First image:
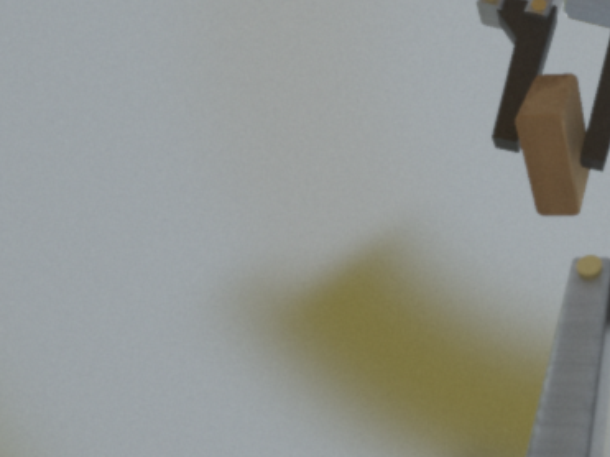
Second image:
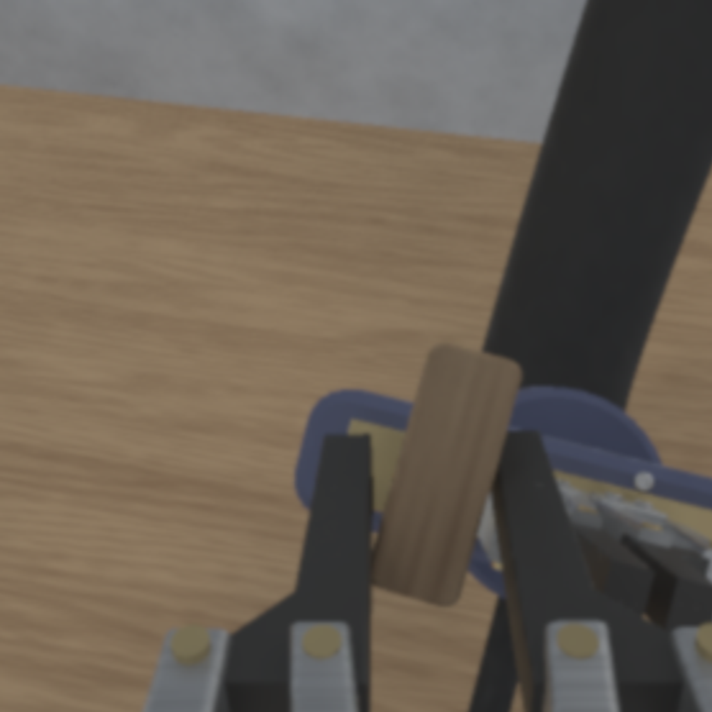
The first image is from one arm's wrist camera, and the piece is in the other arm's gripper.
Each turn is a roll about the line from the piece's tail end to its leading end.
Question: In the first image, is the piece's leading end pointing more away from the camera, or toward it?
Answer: Toward
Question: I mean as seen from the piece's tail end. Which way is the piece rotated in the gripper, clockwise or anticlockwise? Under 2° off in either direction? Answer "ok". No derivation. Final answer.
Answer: Clockwise
